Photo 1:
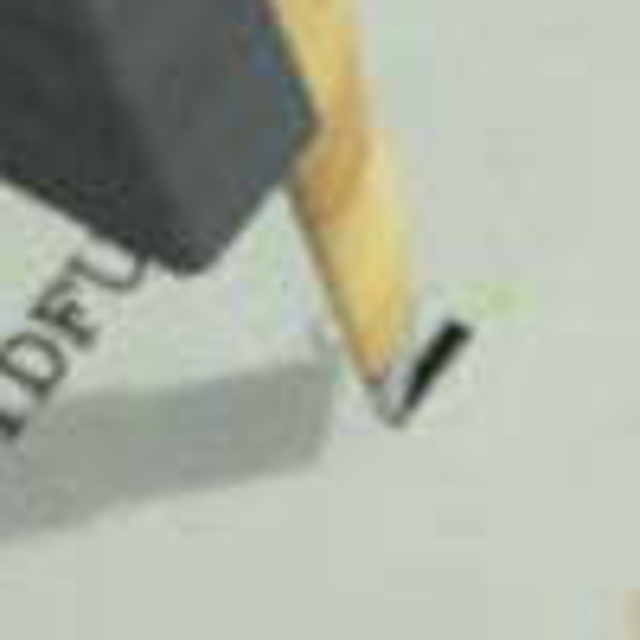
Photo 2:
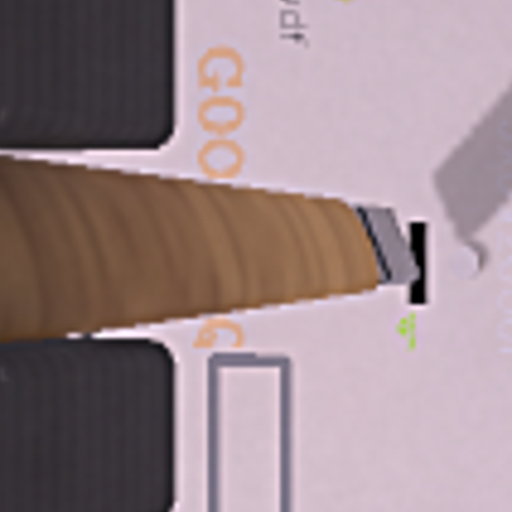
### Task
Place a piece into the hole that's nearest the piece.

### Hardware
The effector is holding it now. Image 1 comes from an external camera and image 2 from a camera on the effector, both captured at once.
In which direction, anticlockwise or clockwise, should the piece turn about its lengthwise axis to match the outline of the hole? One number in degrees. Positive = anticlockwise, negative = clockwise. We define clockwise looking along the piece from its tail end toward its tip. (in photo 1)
-25.6
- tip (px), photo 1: (398, 370)
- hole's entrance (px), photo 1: (423, 372)
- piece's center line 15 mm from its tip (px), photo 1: (339, 181)
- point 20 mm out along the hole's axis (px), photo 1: (346, 119)
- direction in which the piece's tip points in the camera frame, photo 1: [0.01, 0.51, 0.86]
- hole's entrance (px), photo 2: (417, 263)
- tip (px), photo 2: (400, 245)
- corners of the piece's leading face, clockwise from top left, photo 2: (379, 213), (392, 206), (421, 277), (409, 283)
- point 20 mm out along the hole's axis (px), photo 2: (213, 266)
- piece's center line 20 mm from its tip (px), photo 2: (189, 245)
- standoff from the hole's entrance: 2.0 mm
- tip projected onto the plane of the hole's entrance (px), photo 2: (417, 245)
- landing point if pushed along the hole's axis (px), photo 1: (405, 393)
